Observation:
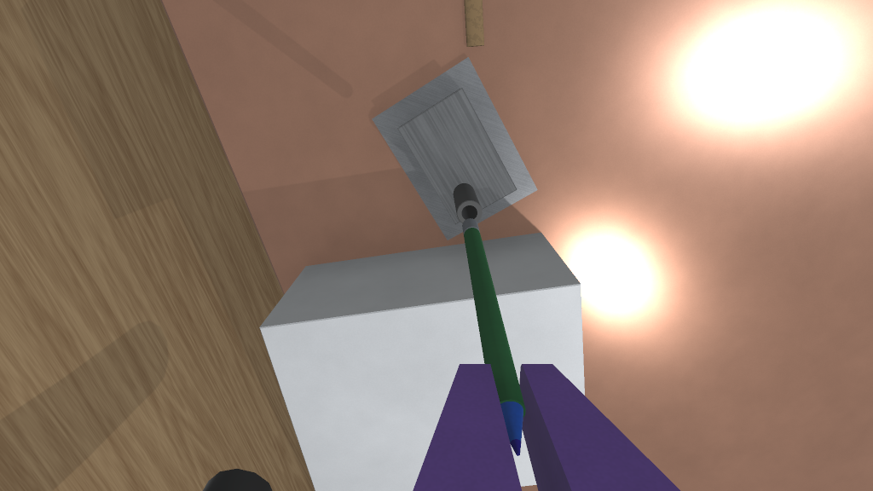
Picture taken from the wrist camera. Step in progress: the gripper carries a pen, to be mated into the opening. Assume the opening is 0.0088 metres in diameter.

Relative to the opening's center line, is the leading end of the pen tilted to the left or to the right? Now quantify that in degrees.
1 degree right
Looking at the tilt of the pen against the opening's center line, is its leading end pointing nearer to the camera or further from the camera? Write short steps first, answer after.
Leading end at (469, 225)
50 mm back along its center line: (479, 271)
If it were straight, that would be at (479, 262)
The difference has a component of 8.6 px further from the camera
At about 2.34 px/mm, that's 8.6 / 2.34 = 3.7 mm
Its tail end leans asin(3.7 / 50) = 4° that way, so its leading end points nearer to the camera
=> Nearer
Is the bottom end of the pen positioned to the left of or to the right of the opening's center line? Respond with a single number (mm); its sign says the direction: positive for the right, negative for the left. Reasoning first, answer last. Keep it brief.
Leading end at (469, 225), opening at (469, 213)
Gap along the axis ≈ 20.8 mm
Pushed straight in, it lands at (466, 213)
Its miss has a component of 2.7 px to the left
Scale that way ≈ 1.82 px/mm
Offset = 2.7 / 1.82 = 1.5 mm
=> -1.5
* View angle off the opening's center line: 16 degrees
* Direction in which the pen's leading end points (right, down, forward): [0.00, -0.41, 0.91]
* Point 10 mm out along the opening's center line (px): (470, 218)
